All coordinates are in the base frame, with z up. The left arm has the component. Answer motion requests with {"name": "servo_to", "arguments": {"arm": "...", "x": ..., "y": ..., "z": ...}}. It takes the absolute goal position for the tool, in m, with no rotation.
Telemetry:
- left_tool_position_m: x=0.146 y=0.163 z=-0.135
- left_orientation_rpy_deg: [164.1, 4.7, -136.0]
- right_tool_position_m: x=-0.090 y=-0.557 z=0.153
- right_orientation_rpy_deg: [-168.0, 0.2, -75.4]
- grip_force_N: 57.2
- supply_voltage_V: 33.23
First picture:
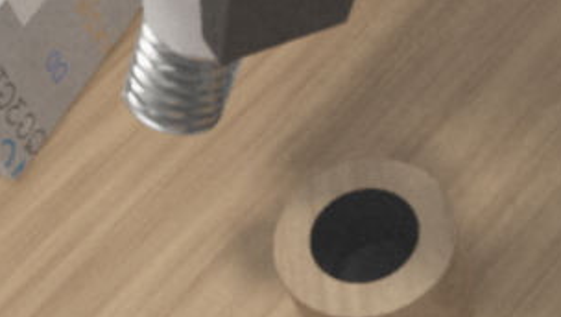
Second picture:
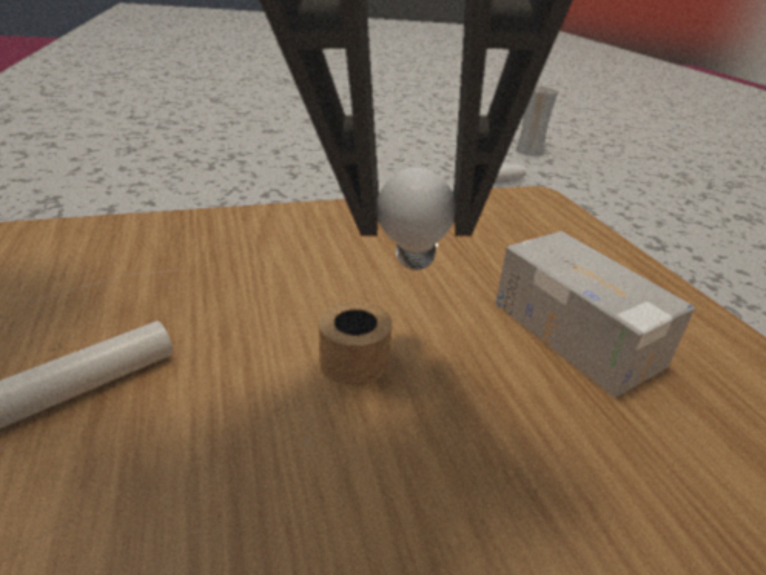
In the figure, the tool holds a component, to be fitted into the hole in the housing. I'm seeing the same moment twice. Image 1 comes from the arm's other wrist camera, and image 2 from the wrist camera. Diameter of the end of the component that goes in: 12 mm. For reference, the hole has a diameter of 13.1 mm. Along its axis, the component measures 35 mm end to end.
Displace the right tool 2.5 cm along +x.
{"name": "servo_to", "arguments": {"arm": "right", "x": -0.065, "y": -0.557, "z": 0.153}}

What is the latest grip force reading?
57.2 N
